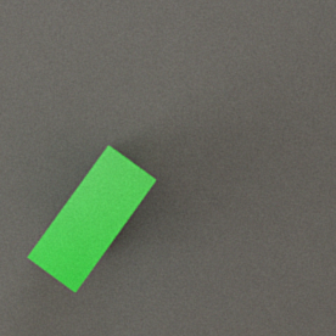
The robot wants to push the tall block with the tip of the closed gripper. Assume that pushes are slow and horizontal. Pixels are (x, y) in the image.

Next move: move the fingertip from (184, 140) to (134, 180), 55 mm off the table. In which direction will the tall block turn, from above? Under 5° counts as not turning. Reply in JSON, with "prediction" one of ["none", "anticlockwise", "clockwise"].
{"prediction": "none"}
